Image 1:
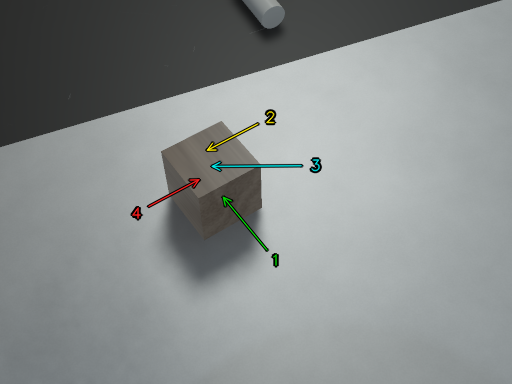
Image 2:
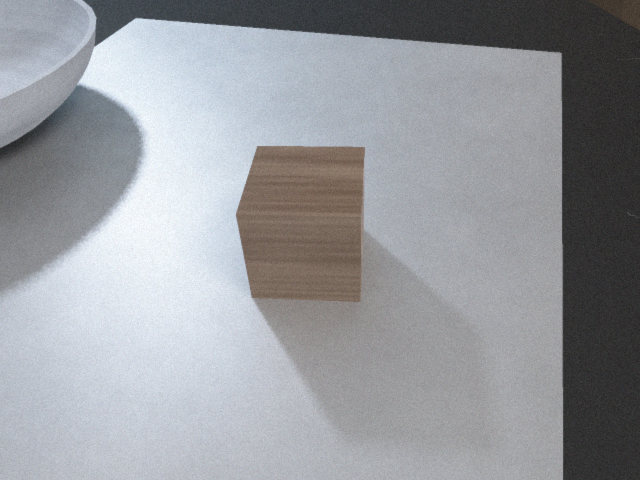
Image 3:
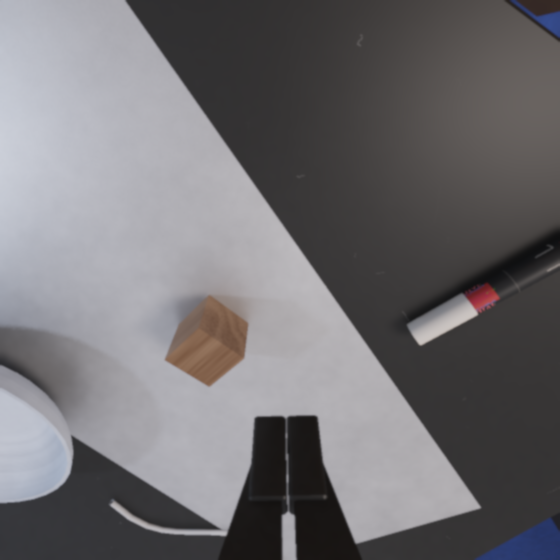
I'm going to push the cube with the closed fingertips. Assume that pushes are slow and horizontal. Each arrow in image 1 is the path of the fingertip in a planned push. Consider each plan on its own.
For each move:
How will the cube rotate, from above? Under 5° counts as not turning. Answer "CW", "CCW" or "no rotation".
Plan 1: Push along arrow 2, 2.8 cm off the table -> CCW
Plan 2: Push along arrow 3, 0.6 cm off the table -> CCW
